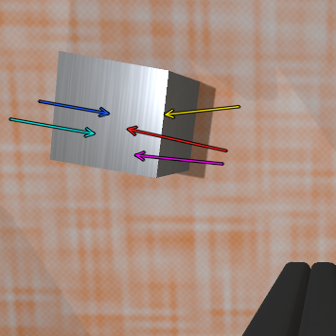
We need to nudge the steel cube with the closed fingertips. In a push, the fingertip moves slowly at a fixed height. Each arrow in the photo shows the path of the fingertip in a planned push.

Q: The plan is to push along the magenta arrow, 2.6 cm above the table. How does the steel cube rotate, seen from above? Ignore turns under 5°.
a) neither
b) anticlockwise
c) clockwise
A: c
